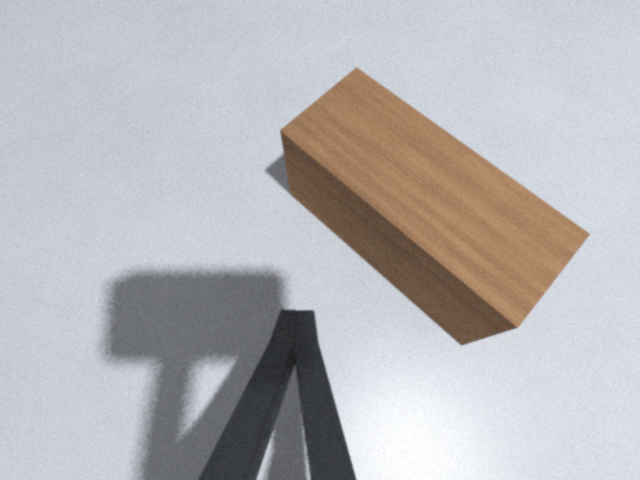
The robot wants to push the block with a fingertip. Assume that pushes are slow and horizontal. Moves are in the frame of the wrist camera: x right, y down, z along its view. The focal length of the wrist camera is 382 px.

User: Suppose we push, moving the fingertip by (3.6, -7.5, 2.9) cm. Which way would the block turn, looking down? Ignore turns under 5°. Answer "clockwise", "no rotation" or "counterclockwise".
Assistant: clockwise

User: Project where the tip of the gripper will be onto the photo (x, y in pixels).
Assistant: (381, 141)

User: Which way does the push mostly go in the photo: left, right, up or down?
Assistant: up
